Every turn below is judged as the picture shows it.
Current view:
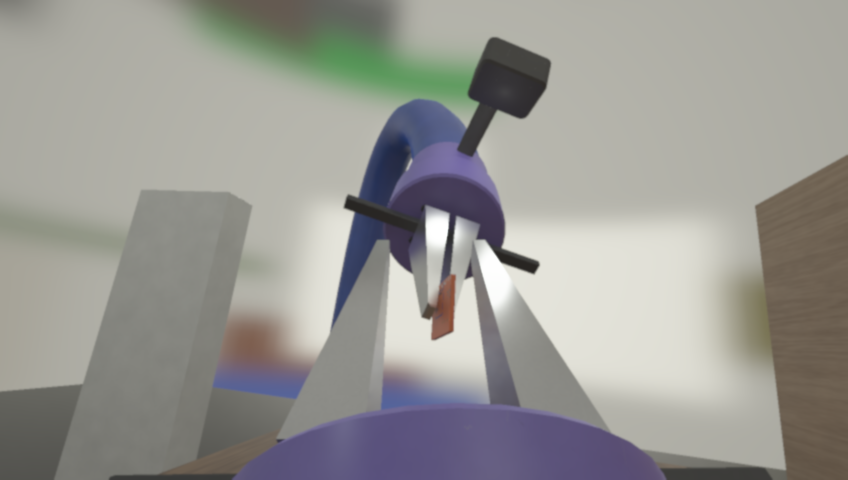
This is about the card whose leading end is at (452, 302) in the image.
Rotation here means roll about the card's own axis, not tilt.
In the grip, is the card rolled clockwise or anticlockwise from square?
Anticlockwise
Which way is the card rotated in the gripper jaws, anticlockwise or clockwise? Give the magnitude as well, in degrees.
11.8 degrees anticlockwise
